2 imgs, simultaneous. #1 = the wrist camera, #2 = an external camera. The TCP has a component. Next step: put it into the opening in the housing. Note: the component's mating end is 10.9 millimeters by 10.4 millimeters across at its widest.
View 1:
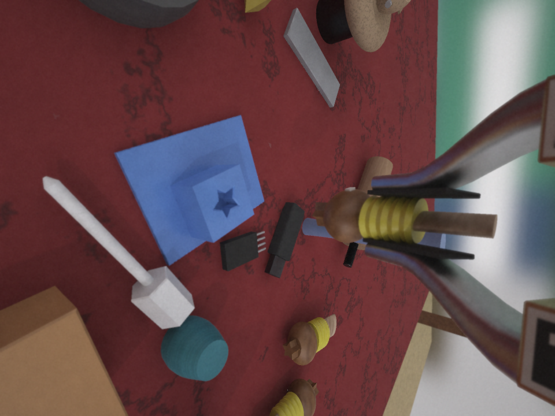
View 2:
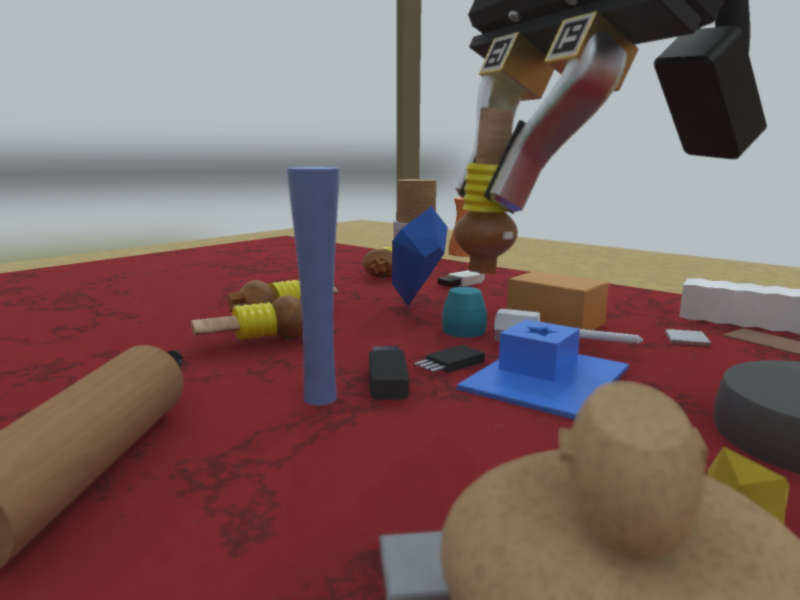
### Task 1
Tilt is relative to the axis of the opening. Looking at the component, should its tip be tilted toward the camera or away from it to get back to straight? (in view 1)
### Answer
toward
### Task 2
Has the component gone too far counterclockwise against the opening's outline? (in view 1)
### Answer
No
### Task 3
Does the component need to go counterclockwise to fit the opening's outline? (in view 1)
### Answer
Yes
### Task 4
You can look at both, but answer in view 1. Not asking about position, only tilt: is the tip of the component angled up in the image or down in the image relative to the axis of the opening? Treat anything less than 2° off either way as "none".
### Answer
none
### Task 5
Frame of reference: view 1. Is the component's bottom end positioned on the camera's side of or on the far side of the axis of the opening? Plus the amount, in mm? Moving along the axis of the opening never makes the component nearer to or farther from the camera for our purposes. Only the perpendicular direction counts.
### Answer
30.1 mm to the far side
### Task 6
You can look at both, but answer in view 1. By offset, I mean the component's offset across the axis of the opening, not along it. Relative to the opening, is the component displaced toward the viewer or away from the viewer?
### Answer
Away from the viewer
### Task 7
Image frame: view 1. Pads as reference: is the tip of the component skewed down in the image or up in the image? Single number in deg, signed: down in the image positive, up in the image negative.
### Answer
1.3
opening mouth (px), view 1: [226, 202]
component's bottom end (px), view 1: [318, 213]
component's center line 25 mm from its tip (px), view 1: [372, 217]
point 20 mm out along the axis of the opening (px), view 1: [260, 205]
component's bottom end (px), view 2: [482, 271]
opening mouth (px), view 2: [540, 330]
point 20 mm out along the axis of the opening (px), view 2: [543, 285]
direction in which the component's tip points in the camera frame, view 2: [-0.06, 0.97, 0.24]
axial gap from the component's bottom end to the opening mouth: 28.2 mm
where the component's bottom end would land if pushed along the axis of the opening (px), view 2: [480, 338]
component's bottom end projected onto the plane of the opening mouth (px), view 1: [271, 208]
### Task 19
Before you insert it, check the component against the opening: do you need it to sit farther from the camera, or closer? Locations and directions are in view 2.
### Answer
Farther
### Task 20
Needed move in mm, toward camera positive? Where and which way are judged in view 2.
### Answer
-16.8 mm
